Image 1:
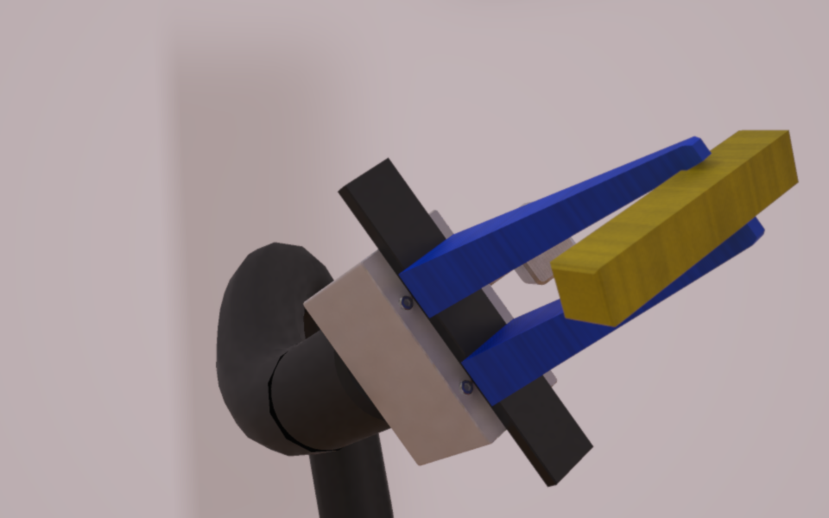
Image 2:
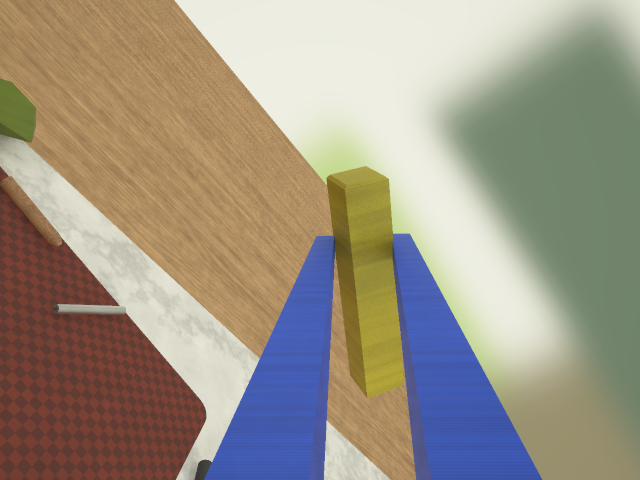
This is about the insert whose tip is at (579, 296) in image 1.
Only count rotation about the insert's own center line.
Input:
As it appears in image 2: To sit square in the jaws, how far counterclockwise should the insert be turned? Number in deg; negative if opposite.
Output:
-25
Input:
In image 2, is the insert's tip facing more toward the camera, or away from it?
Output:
away
